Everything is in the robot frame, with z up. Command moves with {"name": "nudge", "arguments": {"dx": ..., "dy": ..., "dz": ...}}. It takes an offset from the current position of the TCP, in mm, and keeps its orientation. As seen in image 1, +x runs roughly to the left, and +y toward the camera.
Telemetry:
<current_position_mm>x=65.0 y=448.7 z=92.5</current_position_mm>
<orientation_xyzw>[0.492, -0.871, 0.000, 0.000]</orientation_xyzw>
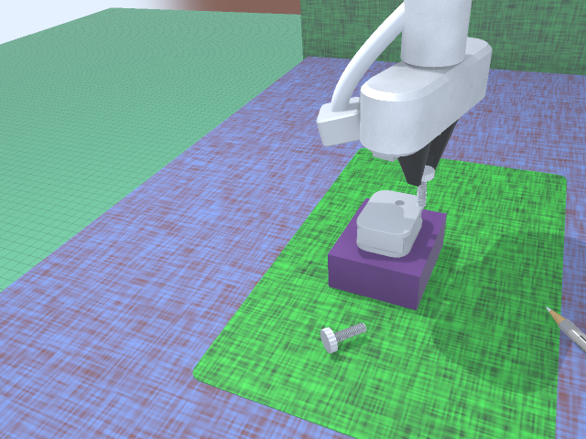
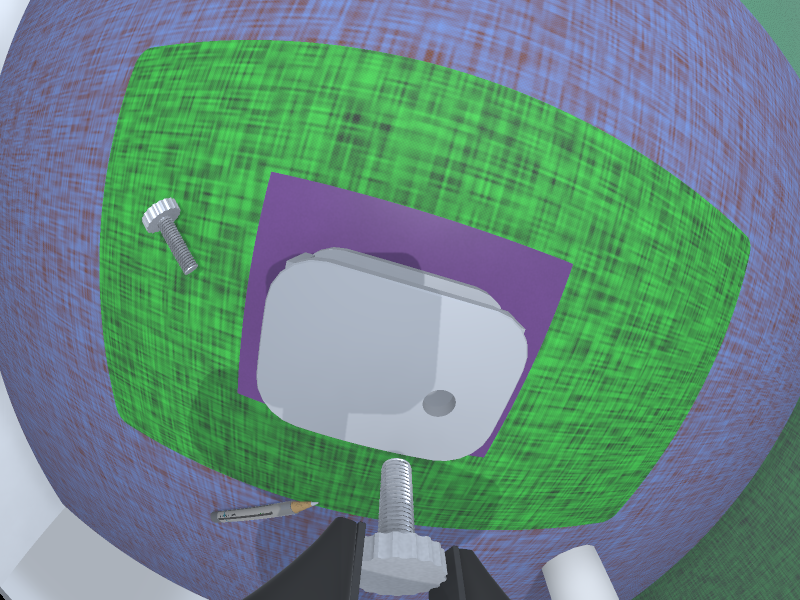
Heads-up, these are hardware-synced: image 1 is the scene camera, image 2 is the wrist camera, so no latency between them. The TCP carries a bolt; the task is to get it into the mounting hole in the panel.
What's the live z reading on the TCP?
92.5
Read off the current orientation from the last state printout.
[0.492, -0.871, 0.000, 0.000]
